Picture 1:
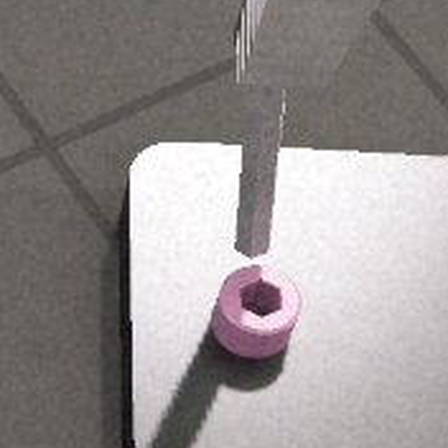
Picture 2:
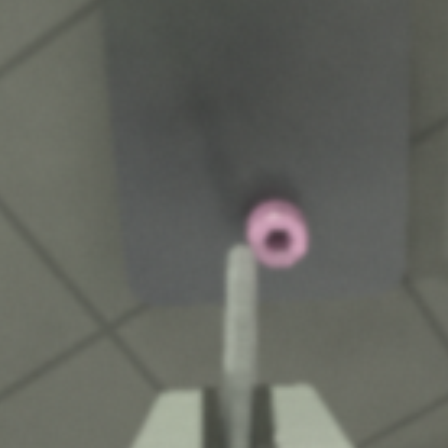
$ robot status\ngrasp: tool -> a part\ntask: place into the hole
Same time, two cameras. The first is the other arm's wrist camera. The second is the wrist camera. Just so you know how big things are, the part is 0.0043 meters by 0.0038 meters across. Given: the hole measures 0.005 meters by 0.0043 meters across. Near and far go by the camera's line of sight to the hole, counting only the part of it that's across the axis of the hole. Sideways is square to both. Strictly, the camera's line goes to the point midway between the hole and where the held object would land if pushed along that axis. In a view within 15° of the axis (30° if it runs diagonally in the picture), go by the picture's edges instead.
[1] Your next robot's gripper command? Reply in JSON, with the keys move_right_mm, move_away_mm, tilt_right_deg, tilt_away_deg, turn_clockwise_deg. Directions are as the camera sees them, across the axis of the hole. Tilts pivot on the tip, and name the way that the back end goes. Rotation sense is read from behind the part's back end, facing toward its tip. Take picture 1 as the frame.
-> {"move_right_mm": 2.8, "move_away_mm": -5.1, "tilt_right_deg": 9, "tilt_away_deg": 0, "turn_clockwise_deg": -10}
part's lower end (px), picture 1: (252, 245)
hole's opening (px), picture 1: (261, 297)
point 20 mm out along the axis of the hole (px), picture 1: (300, 189)
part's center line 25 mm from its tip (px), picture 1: (265, 92)
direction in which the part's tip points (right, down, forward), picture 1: [0.12, 0.49, 0.86]
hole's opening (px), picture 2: (278, 241)
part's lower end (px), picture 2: (242, 254)
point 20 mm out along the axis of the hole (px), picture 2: (287, 303)
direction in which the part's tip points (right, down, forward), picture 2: [0.03, -0.65, 0.76]
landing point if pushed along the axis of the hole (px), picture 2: (242, 249)
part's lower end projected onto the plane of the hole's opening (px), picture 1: (249, 254)
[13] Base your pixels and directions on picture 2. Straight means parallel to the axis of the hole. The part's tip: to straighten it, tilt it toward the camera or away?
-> Away, by 8°.
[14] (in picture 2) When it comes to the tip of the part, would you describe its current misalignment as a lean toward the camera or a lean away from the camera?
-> Toward
